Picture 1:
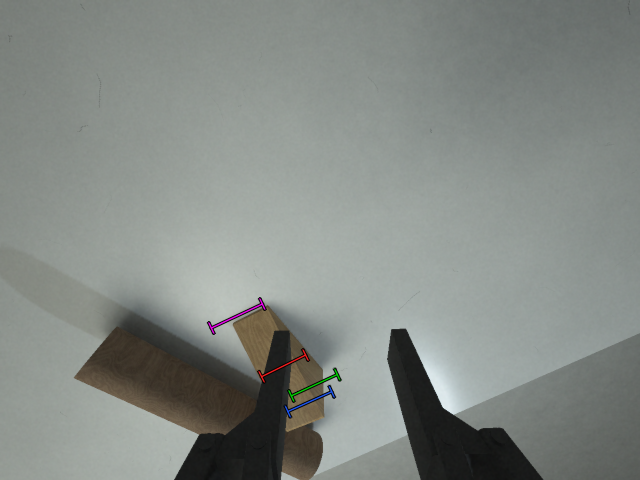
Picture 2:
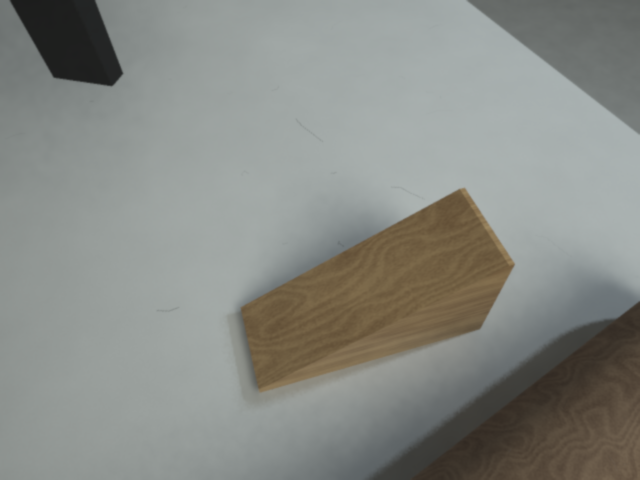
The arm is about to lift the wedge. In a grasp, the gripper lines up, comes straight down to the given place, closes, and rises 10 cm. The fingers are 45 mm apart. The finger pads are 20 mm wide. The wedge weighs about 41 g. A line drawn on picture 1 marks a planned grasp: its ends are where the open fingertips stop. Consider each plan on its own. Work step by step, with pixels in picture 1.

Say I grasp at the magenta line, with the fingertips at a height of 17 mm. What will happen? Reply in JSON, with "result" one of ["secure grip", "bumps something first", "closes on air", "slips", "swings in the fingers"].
Open fingertips: (211, 327) and (262, 304)
Way in: clear.
Between the pads: nothing. They close 32 mm to the side of it.
Answer: {"result": "closes on air"}

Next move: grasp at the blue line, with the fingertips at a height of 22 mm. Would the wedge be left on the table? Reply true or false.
Open fingertips: (287, 411) and (331, 391)
Way in: clear.
The fingers overlap it by 21 mm from their tips.
Width at the pads: 33 mm
Once gripped, the pads press on it head-on.
Weight: about 41 g
Center of mass: (287, 370), 29 mm horizontally from the middle of where it's gripped
The pads can hold that.
Answer: false

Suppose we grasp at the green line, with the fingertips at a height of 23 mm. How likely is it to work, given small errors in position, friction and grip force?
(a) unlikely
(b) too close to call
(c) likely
Open fingertips: (291, 395) and (337, 374)
Way in: a finger hits the wedge at (296, 426).
Answer: a
